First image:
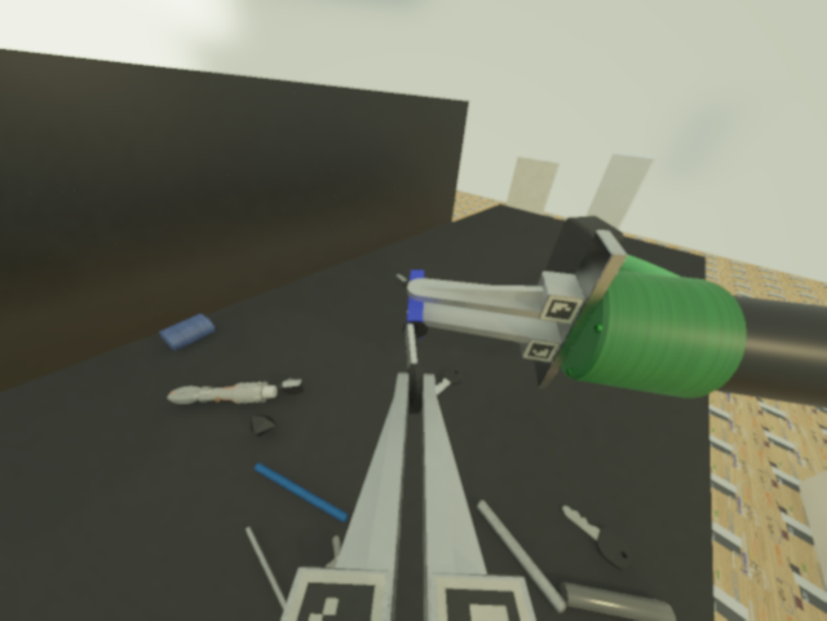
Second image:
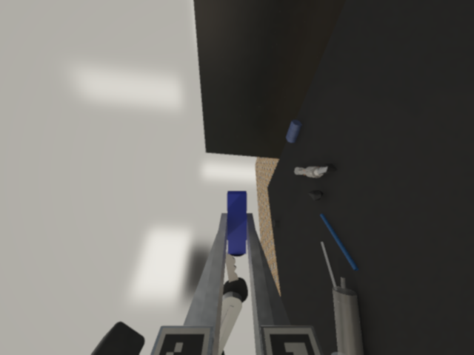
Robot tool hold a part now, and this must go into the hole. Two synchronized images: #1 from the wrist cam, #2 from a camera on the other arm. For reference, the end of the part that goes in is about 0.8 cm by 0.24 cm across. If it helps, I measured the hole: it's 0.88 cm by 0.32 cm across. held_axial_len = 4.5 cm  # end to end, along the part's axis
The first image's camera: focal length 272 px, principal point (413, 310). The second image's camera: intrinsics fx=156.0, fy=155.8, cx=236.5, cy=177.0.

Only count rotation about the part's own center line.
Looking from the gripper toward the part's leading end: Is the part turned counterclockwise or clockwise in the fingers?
Clockwise
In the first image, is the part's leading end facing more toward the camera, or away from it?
Away
